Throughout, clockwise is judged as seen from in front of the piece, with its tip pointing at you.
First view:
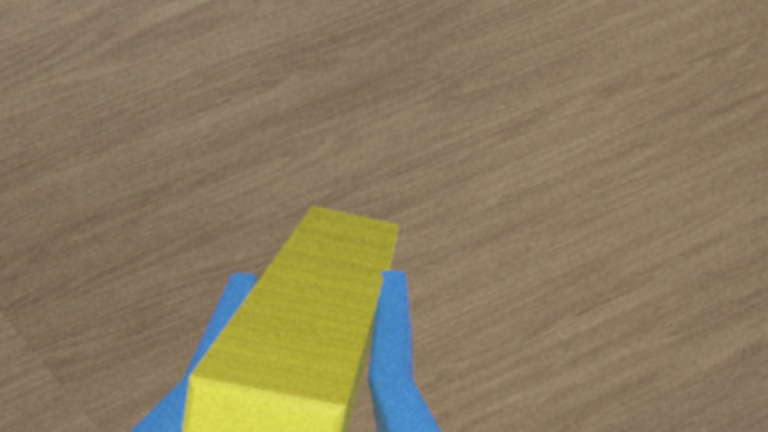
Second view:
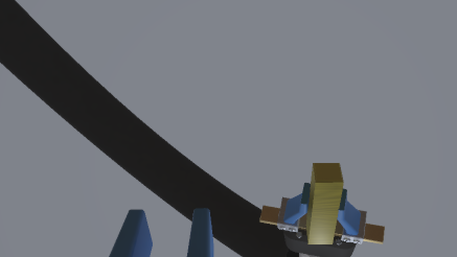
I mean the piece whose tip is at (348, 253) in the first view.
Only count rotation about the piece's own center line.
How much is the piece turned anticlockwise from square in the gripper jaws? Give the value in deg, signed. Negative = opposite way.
+14
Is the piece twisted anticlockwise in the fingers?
Yes
